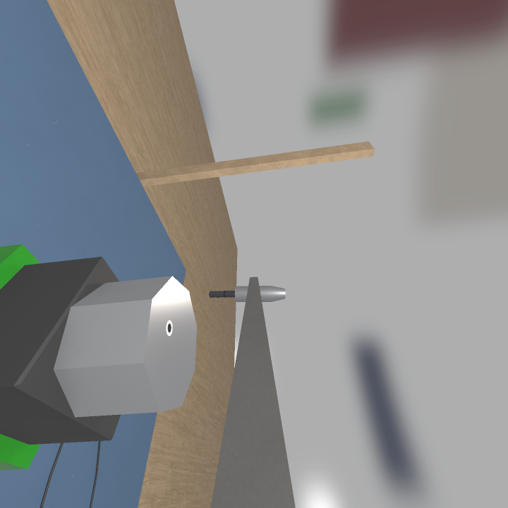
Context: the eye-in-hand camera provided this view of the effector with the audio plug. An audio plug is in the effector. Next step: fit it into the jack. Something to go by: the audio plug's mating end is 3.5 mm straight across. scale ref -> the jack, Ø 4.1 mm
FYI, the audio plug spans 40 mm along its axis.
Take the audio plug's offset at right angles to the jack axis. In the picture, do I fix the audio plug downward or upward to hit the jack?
Fix it downward in the picture.
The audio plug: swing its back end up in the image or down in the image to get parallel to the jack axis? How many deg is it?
5° up
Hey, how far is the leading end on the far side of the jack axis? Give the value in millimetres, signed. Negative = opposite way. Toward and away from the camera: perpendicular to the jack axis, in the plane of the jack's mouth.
16.0
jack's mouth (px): (169, 328)
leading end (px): (209, 294)
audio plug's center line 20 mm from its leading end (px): (246, 293)
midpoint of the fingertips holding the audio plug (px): (254, 286)
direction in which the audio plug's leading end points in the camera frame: [-1.00, 0.01, 0.01]
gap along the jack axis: 15.5 mm
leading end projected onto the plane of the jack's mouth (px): (181, 296)
